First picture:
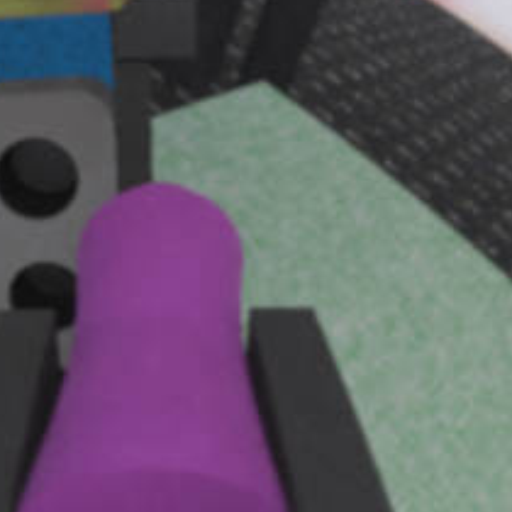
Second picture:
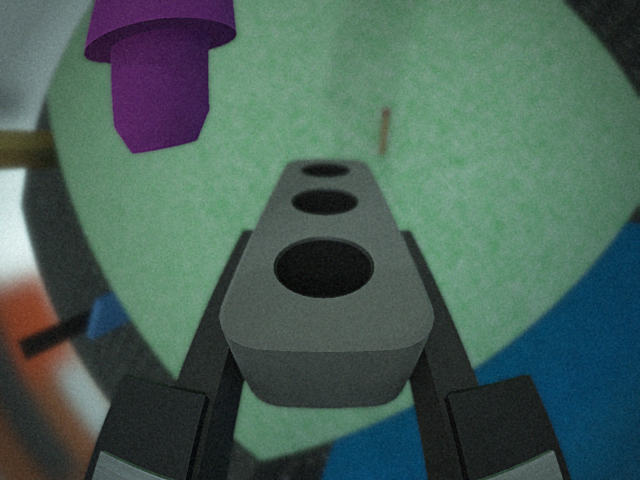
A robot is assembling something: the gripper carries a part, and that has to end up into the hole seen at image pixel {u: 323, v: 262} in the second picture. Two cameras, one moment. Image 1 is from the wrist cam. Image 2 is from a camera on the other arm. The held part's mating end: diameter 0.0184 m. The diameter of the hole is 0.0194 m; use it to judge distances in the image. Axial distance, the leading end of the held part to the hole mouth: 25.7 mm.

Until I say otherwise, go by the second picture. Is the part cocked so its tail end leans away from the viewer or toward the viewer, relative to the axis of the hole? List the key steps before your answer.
Tip at (164, 145)
20 mm back along its center line: (160, 40)
If it were straight, that would be at (154, 40)
The difference has a component of 1.9 px away from the viewer
At about 1.66 px/mm, that's 1.9 / 1.66 = 1.1 mm
Its tail end leans asin(1.1 / 20) = 3° that way, so its tip points toward the viewer
=> Away
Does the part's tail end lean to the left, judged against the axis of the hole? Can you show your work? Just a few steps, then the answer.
Tip at (164, 145)
20 mm back along its center line: (160, 40)
If it were straight, that would be at (154, 40)
The difference has a component of 4.1 px to the right
At about 5.37 px/mm, that's 4.1 / 5.37 = 0.8 mm
Its tail end leans asin(0.8 / 20) = 2° that way, so its tip points to the left
=> No
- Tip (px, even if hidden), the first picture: (161, 215)
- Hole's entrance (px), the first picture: (35, 179)
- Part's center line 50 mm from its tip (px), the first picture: (157, 375)
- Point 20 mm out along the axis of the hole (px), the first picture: (19, 209)
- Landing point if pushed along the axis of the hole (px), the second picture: (192, 260)
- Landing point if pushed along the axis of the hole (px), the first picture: (160, 176)
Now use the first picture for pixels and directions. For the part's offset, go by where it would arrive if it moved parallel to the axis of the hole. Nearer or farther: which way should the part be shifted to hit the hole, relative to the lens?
Farther
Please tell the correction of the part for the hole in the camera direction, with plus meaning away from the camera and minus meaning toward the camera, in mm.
+8.8 mm
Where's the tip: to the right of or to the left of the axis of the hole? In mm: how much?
Right, 27.9 mm
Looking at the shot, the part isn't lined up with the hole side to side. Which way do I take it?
Left
